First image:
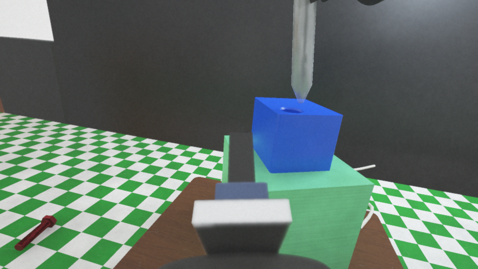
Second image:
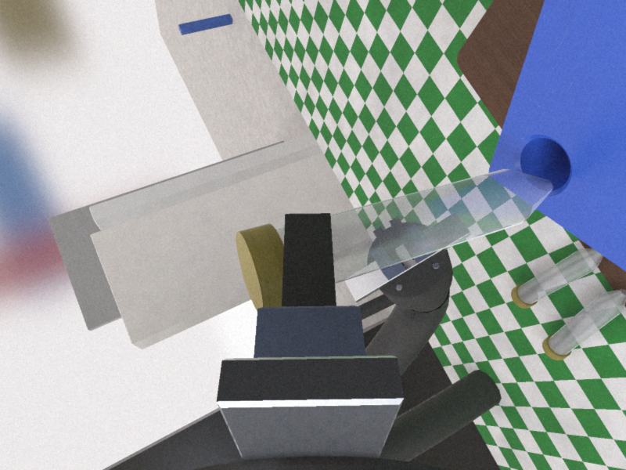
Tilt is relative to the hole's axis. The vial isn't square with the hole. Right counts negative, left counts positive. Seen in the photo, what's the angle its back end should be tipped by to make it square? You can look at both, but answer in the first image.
-7°
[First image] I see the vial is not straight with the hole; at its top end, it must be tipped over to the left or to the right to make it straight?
It must be tipped to the right.
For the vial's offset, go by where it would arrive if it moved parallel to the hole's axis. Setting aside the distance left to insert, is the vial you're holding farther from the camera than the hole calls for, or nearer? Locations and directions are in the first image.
Farther
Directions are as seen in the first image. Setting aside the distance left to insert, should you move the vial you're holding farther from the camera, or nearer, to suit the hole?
Nearer
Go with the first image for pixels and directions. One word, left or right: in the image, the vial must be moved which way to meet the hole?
left
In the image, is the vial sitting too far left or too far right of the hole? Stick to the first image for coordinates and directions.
Right
